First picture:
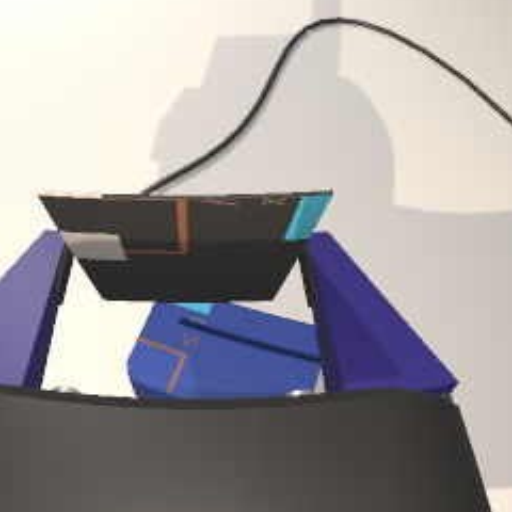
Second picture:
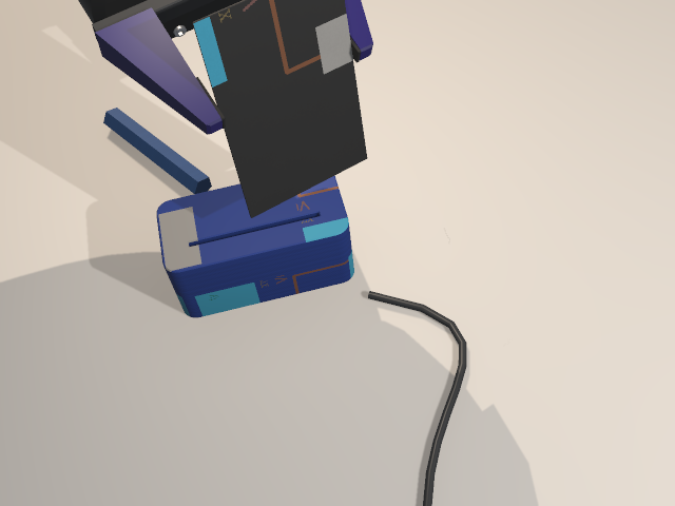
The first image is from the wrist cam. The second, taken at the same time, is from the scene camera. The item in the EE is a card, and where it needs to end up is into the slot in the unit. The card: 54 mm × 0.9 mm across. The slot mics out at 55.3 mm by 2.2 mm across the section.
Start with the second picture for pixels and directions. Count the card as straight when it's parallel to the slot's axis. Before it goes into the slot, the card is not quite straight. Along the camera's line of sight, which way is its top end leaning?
Away from the camera

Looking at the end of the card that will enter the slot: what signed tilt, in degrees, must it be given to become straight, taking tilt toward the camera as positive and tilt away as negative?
-8°

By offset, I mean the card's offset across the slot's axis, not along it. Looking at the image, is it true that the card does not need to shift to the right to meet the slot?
Yes

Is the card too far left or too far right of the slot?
right

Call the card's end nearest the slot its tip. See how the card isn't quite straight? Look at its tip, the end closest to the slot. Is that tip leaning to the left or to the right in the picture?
Right

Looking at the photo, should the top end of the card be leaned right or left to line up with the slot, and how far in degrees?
Right, 2°

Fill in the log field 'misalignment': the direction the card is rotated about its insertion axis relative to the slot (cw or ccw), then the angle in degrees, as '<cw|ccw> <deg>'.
ccw 19

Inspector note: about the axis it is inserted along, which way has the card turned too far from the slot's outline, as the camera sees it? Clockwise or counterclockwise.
counterclockwise

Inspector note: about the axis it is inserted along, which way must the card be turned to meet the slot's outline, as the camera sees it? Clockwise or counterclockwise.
clockwise
